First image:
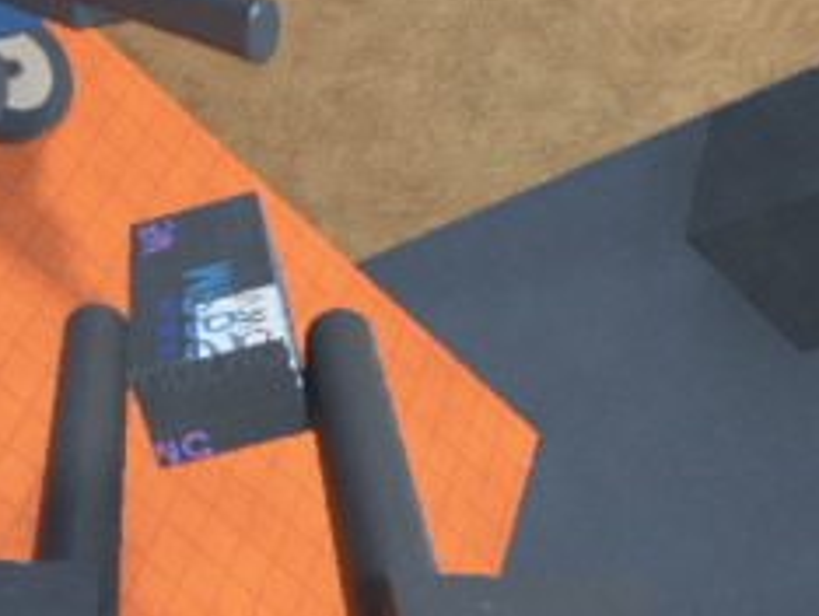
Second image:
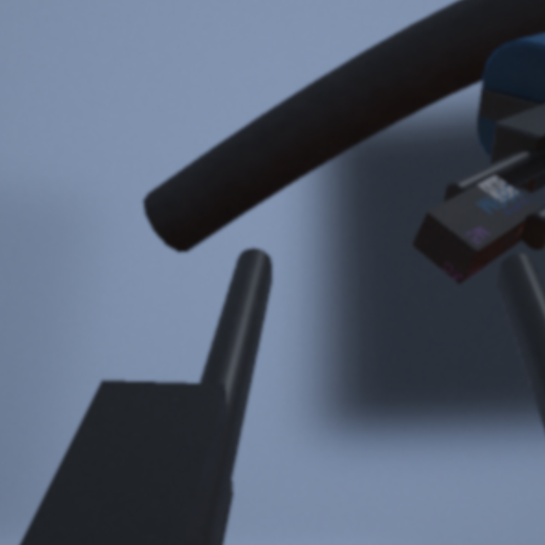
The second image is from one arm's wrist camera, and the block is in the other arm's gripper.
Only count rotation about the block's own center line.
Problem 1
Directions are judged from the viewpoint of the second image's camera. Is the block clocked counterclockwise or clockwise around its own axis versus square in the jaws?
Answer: Clockwise
